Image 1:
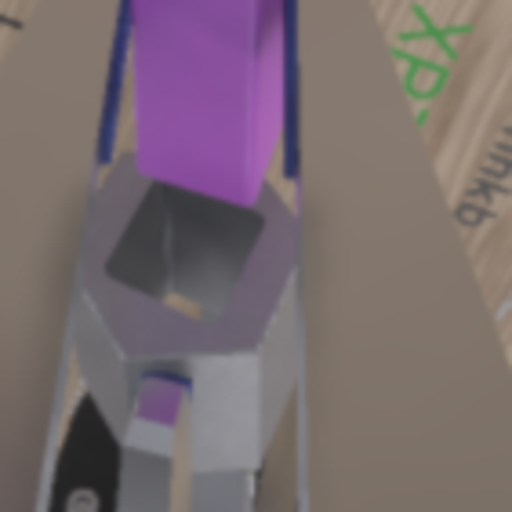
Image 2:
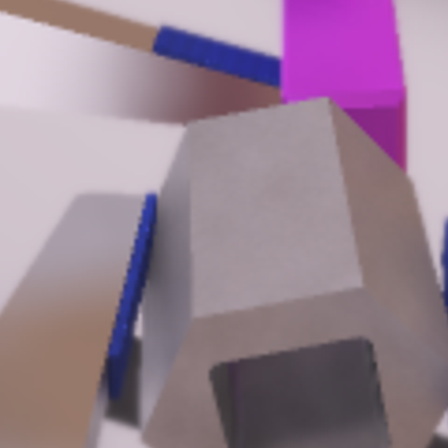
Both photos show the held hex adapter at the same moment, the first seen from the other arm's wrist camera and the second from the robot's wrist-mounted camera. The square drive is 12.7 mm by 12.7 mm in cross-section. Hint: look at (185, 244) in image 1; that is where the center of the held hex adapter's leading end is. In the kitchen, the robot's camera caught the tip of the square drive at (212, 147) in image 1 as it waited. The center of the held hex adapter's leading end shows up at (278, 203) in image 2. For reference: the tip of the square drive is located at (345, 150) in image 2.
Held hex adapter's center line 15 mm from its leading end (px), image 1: (190, 316)
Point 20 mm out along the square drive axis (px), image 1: (211, 260)
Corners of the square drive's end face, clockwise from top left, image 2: (292, 108), (398, 105), (398, 190), (295, 194)
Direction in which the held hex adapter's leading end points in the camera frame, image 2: [-0.09, -0.43, 0.90]
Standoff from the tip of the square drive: 7.4 mm
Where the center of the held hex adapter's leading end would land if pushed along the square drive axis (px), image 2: (278, 157)
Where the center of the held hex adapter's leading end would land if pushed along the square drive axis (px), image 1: (185, 200)
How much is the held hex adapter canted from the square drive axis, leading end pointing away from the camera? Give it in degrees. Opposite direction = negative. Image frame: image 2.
0
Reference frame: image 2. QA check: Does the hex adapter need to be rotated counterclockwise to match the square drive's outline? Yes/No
No
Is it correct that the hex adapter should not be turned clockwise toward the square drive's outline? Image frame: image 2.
No
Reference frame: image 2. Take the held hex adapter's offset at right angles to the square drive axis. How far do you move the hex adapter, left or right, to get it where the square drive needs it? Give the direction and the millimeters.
6.9 mm right
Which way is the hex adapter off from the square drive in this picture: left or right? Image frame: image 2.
left
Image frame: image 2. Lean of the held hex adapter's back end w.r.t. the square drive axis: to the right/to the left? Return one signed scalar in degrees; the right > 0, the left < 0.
4
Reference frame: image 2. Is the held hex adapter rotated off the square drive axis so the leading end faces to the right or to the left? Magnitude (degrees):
Left, 4 deg
